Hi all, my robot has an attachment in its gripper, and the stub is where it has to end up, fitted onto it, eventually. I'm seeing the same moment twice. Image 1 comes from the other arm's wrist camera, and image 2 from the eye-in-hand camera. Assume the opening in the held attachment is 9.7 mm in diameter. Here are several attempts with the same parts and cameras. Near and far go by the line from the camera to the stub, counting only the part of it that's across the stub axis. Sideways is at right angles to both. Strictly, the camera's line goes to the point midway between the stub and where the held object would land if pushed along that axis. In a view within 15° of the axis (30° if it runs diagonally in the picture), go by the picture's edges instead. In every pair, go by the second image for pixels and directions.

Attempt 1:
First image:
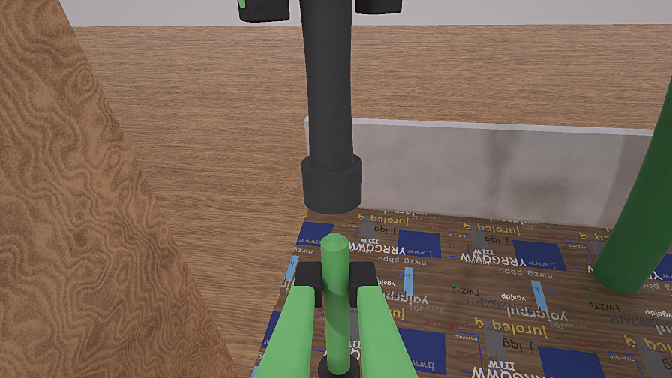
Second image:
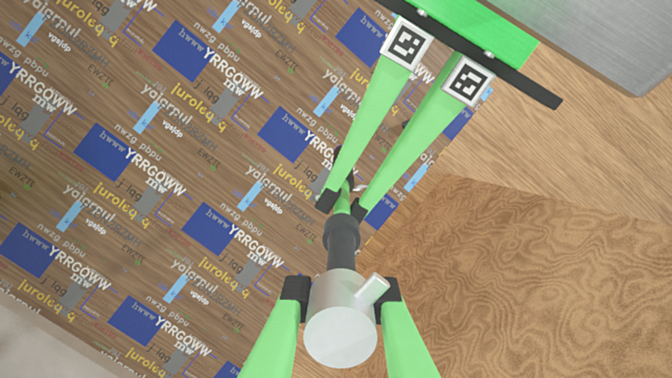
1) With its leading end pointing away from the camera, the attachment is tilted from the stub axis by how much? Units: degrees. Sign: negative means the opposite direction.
0
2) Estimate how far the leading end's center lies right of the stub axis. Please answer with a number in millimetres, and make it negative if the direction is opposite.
0.0
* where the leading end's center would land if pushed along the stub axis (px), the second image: [341, 218]
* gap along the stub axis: 13.5 mm

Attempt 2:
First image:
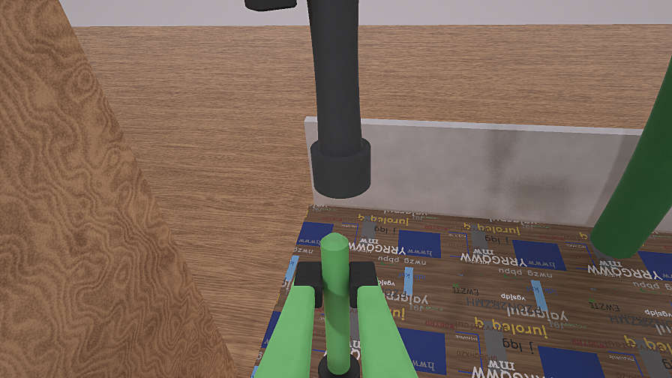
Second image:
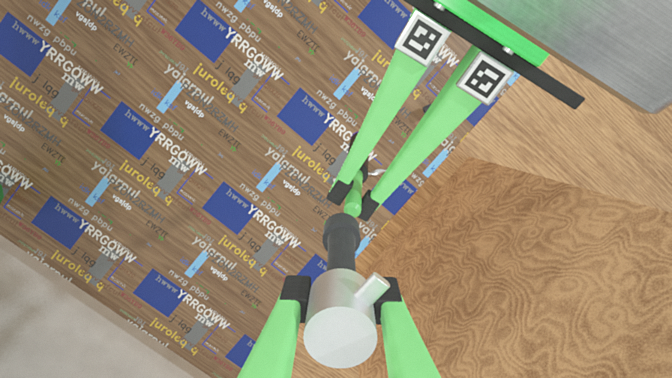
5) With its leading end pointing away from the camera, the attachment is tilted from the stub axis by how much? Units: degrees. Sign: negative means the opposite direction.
4
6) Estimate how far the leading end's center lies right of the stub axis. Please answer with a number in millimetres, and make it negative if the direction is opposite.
-4.2
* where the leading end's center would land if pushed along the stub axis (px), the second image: [343, 214]
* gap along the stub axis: 17.1 mm

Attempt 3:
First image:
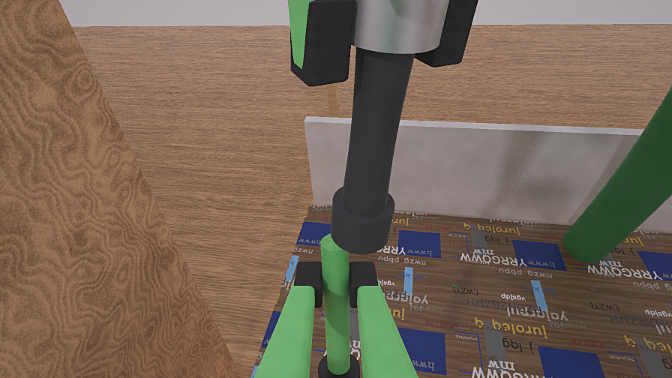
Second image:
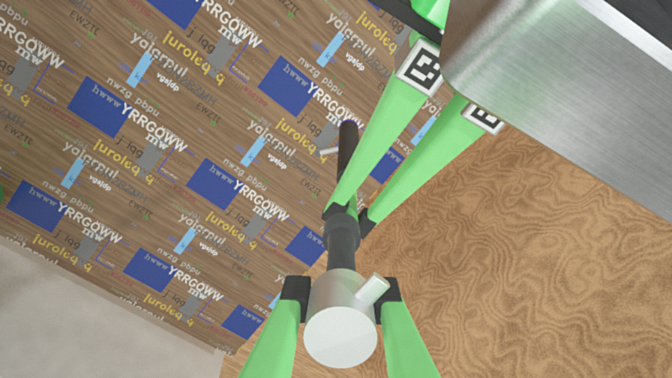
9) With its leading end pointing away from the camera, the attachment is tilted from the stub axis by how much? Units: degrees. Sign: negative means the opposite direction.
11
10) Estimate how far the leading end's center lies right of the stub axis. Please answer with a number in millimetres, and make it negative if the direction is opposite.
-4.0
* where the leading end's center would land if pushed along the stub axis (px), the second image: [341, 223]
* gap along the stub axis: 5.0 mm

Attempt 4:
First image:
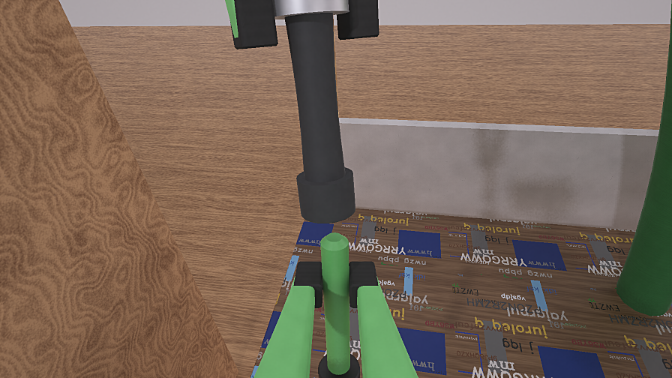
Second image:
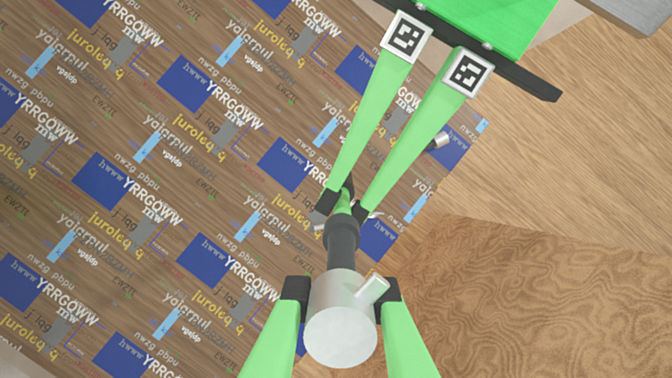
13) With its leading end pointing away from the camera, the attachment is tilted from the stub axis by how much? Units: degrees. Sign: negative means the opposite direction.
-7
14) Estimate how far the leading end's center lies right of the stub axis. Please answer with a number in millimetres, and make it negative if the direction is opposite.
-0.4
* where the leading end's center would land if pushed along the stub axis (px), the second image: [341, 225]
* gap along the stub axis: 7.2 mm

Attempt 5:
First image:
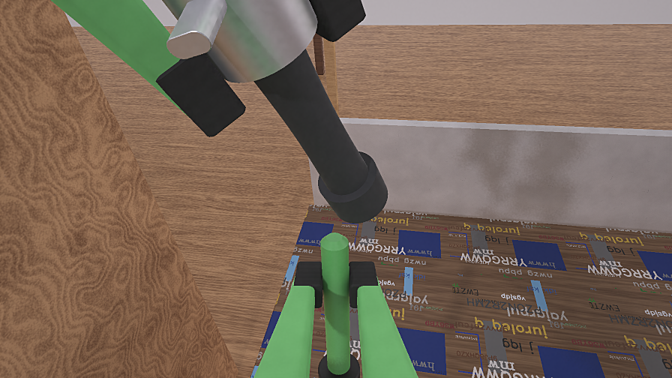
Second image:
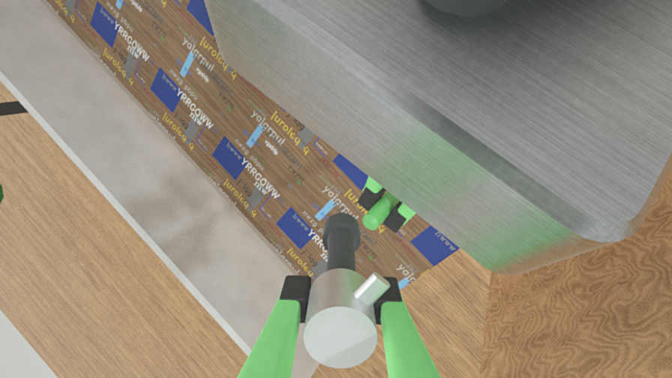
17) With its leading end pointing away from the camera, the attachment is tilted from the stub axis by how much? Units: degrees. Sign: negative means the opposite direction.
29
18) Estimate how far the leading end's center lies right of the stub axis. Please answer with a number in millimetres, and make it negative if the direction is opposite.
-8.0
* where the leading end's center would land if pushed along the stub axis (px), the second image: [354, 215]
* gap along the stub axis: 13.1 mm
